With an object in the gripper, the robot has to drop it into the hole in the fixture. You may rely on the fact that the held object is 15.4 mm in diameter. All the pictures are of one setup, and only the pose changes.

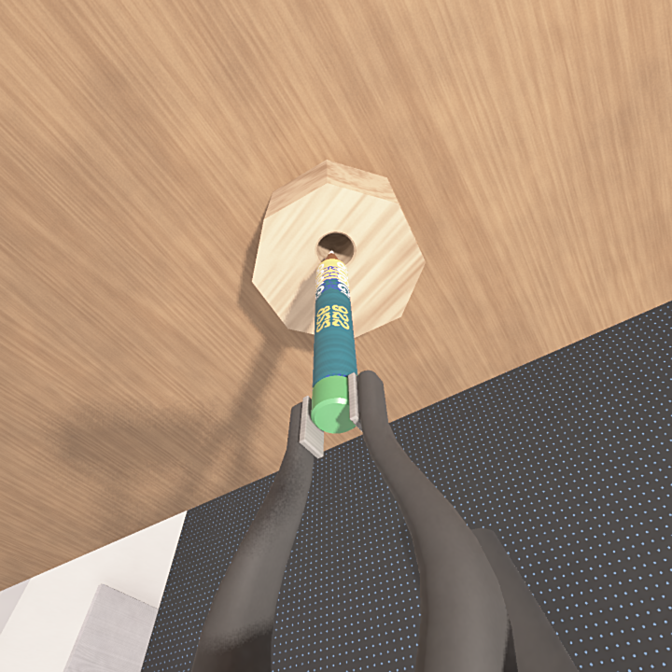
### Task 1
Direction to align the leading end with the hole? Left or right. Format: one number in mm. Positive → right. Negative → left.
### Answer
2
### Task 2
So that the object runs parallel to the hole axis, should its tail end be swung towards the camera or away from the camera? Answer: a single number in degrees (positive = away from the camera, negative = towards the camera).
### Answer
0
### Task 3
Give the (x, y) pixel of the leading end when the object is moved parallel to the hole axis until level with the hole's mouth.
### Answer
(331, 251)
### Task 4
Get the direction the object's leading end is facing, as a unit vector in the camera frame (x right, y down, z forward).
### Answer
[-0.02, -0.59, 0.81]
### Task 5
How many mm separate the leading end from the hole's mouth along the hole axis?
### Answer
1 mm

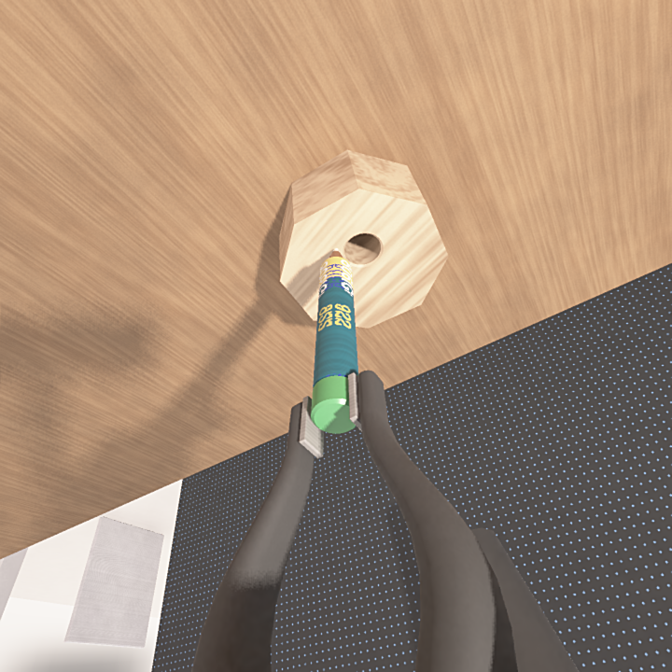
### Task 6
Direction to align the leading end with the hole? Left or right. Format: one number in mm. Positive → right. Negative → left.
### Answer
14
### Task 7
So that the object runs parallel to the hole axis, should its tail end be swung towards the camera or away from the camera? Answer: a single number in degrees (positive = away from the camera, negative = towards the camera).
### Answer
10
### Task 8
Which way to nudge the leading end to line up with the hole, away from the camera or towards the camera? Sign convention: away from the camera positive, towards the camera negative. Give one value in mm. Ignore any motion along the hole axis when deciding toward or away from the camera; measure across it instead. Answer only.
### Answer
7
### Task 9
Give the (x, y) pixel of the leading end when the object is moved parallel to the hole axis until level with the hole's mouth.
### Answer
(335, 246)
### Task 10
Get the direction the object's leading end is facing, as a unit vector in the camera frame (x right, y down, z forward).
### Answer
[0.00, -0.60, 0.80]
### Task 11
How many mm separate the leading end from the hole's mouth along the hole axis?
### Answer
3 mm

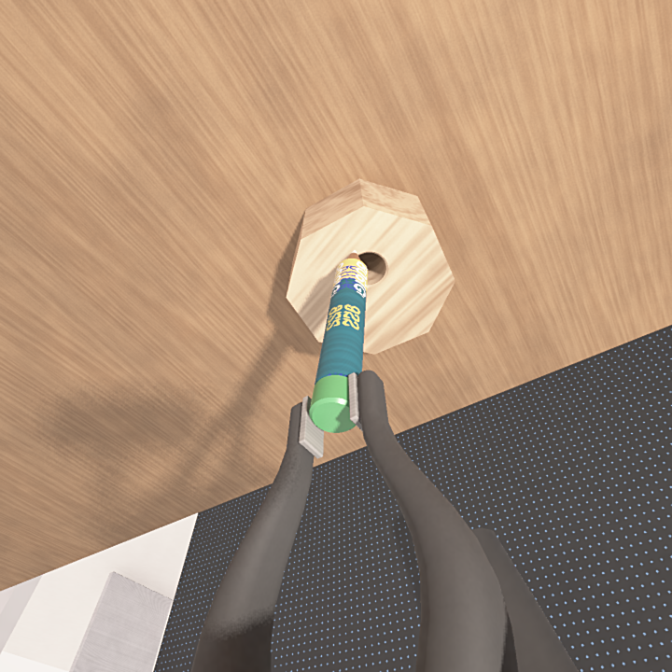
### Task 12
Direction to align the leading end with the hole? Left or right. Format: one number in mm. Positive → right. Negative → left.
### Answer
6
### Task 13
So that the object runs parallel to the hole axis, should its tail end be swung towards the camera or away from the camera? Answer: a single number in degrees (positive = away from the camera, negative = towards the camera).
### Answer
1
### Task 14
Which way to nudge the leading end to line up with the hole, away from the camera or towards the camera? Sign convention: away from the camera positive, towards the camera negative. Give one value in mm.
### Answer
13
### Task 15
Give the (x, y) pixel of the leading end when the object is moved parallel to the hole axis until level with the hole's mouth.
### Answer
(354, 250)
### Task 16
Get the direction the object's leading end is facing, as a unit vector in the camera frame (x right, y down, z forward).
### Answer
[0.09, -0.59, 0.80]
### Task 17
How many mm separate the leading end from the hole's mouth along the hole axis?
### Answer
2 mm

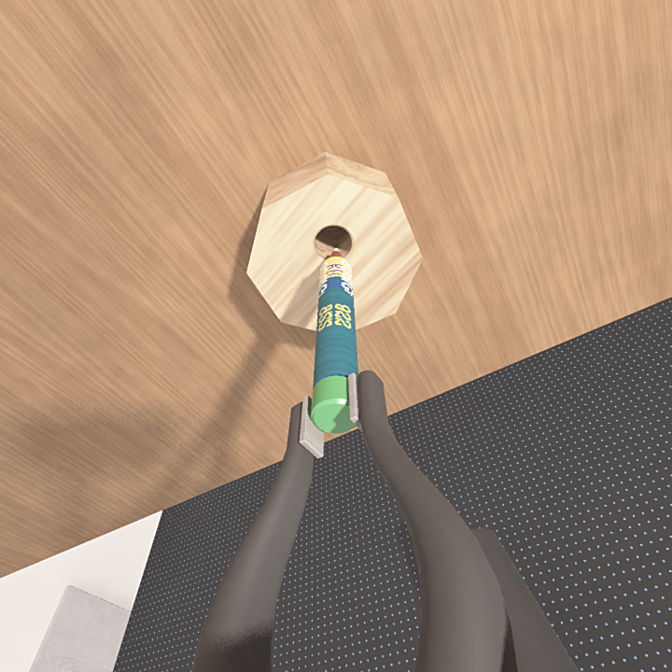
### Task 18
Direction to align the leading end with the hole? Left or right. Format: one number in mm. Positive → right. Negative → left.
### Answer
-1
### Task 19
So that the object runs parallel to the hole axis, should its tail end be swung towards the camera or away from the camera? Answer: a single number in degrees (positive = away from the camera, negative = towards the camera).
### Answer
0
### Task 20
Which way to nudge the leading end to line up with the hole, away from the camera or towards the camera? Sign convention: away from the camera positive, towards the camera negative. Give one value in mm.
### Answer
-3
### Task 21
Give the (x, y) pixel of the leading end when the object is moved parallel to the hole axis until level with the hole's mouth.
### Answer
(336, 249)
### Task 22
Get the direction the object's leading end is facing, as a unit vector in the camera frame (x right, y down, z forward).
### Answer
[0.00, -0.60, 0.80]
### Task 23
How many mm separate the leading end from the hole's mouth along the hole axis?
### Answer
0 mm

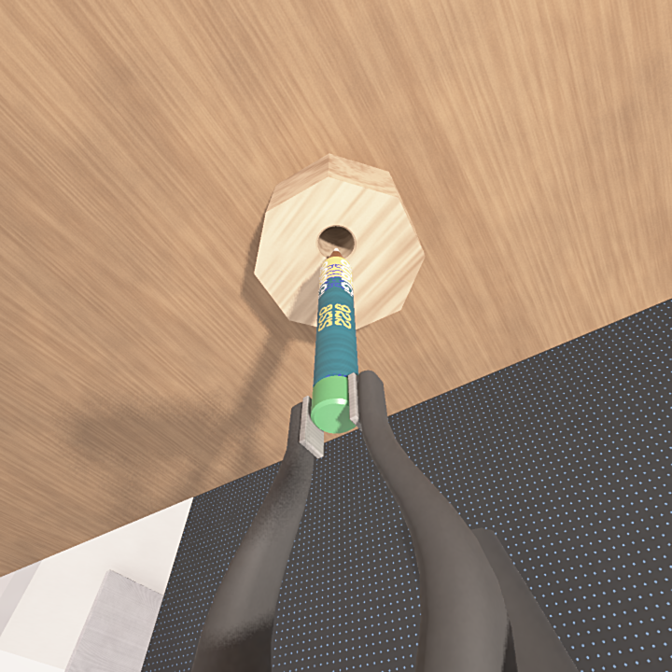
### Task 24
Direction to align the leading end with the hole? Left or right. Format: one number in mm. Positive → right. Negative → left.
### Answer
0
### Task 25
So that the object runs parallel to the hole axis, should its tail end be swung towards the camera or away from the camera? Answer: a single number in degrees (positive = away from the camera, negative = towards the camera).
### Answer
0
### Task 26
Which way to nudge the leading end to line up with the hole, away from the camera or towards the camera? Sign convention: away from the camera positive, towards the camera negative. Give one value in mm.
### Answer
0
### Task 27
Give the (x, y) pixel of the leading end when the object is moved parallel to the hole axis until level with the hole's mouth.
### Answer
(336, 244)
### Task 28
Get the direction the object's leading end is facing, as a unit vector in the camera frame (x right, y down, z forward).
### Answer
[0.00, -0.60, 0.80]
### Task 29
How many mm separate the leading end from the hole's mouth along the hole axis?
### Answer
6 mm

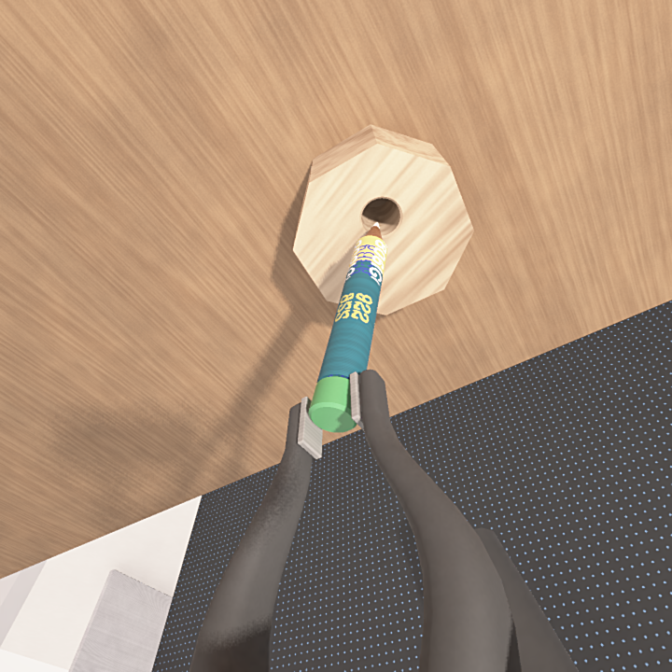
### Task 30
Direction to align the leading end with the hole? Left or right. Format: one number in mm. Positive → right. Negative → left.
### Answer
3
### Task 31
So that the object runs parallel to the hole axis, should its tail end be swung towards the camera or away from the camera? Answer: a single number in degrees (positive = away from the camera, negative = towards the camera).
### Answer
-5
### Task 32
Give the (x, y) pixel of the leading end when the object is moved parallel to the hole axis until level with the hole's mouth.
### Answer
(375, 219)
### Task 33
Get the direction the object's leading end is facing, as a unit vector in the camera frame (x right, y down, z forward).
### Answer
[0.18, -0.69, 0.70]
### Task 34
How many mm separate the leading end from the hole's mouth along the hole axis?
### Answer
6 mm

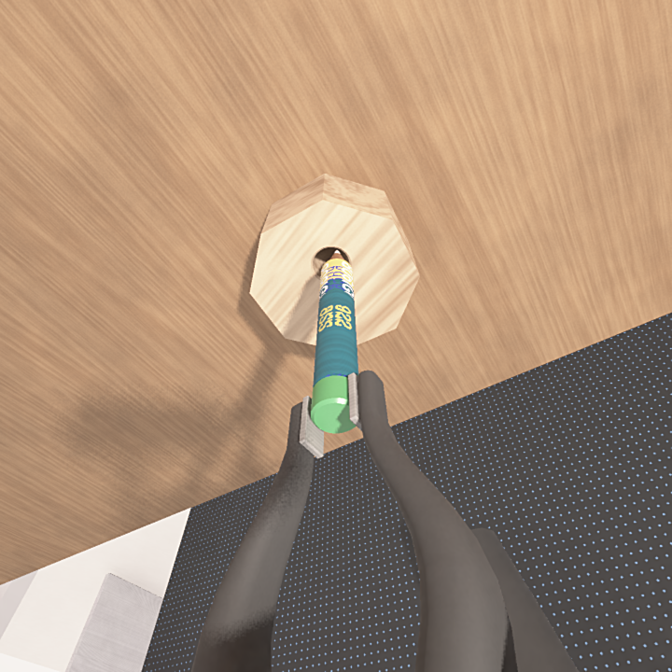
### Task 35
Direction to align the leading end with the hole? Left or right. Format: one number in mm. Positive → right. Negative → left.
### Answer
-3
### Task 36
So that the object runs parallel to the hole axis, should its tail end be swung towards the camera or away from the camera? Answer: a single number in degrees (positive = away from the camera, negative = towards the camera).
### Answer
1
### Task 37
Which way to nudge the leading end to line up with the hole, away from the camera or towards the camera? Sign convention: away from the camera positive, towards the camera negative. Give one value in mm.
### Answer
8
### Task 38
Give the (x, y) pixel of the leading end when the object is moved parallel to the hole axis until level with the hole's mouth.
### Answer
(337, 251)
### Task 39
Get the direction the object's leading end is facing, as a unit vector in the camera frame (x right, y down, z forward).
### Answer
[0.00, -0.59, 0.81]
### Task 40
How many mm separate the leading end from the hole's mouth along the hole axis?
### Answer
0 mm

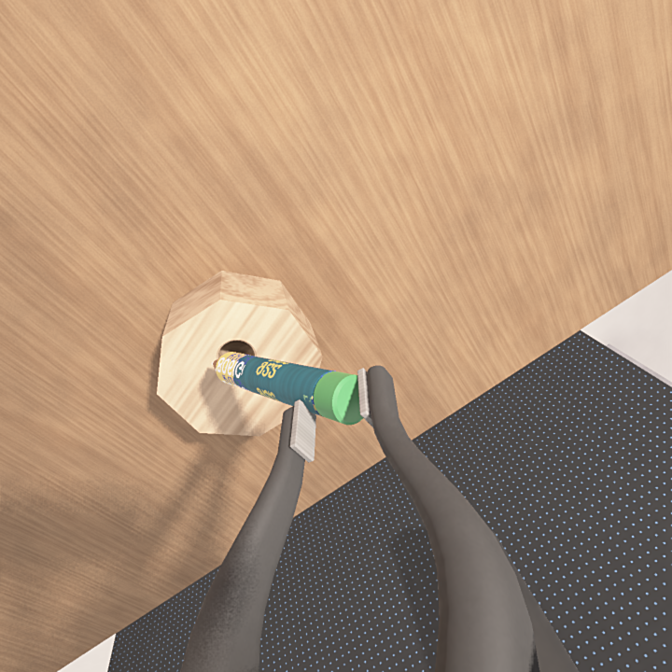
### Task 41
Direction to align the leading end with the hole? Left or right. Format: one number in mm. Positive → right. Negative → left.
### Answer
12
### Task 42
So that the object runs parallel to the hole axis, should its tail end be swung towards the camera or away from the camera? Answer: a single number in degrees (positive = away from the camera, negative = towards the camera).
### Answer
25
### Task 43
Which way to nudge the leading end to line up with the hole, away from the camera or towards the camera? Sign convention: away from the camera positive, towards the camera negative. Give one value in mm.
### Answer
3
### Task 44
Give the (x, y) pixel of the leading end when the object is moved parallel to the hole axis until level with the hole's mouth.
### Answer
(213, 352)
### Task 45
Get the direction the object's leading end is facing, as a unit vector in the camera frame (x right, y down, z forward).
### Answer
[-0.60, -0.04, 0.80]
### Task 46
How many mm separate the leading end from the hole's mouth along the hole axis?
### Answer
11 mm
